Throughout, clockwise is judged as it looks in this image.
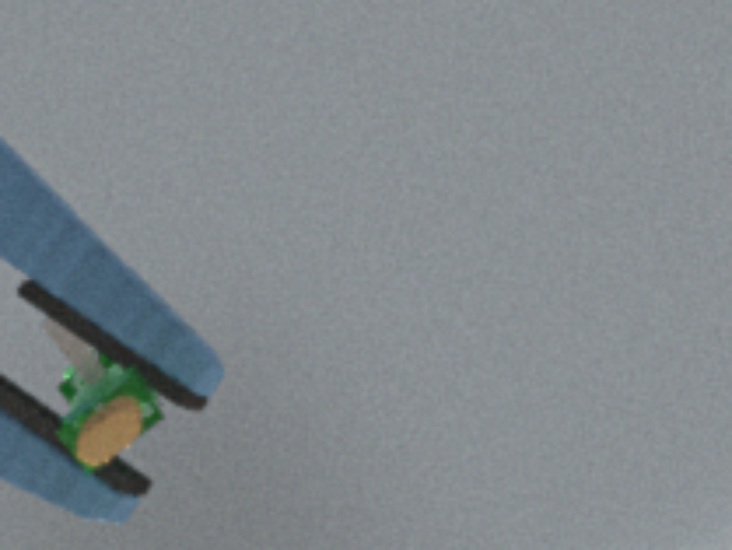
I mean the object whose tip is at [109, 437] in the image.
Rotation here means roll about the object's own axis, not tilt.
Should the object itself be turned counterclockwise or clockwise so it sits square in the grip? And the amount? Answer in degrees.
20° counterclockwise
